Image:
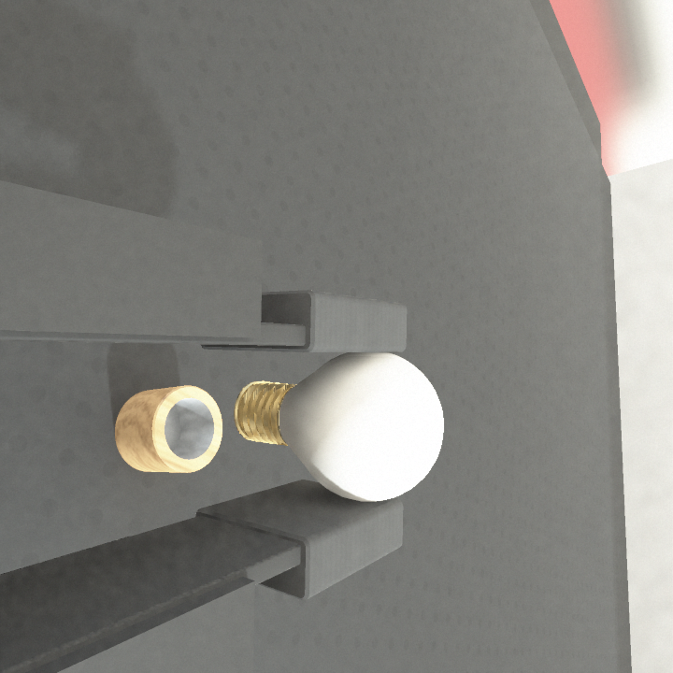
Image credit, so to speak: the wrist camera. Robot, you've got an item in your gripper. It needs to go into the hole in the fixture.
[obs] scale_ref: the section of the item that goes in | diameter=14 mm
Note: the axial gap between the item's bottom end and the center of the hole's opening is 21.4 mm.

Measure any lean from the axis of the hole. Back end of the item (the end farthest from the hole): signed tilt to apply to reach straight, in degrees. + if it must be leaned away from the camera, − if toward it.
-2°
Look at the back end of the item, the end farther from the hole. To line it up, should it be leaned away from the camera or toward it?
Toward it
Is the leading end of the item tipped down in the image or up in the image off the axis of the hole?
Up
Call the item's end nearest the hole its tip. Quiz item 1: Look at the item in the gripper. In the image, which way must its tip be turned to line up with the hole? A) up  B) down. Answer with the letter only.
B
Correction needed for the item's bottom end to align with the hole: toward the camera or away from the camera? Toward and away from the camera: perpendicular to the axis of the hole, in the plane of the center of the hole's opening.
Toward
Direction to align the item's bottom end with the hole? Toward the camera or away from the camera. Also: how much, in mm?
2 mm toward
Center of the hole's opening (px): x=190, y=428
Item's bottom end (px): x=253, y=410
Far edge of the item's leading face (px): x=273, y=409
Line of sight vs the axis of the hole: 38 degrees
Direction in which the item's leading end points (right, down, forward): [-0.81, -0.01, 0.58]
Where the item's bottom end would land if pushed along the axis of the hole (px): x=195, y=414
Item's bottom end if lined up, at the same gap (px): x=249, y=425
